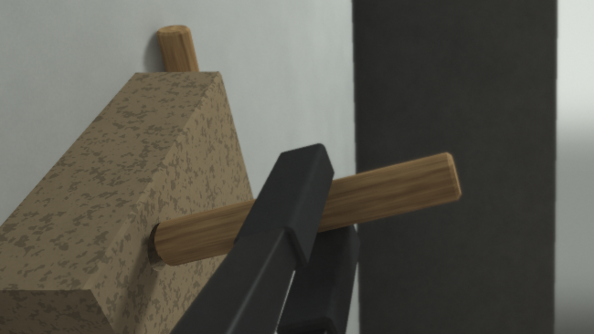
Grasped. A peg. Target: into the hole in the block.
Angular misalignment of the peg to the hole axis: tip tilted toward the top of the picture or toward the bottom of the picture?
down

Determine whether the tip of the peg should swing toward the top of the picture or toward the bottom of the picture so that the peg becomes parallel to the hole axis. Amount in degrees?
up, 12°

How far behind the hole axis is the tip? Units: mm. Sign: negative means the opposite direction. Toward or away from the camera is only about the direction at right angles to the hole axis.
-1.9

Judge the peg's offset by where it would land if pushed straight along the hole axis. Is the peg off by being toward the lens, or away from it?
Toward the lens, 1.9 mm.

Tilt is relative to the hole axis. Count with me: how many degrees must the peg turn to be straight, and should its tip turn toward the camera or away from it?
7 degrees, toward the camera.
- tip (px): [166, 243]
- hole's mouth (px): [159, 246]
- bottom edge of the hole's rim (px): [158, 271]
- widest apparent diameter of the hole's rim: 48 px
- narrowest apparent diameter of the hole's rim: 23 px
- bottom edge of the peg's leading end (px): [169, 263]
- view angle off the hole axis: 64°
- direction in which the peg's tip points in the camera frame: [-0.97, 0.23, 0.11]
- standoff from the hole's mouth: 2.3 mm
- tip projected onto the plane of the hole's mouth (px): [155, 244]
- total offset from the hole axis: 2.0 mm
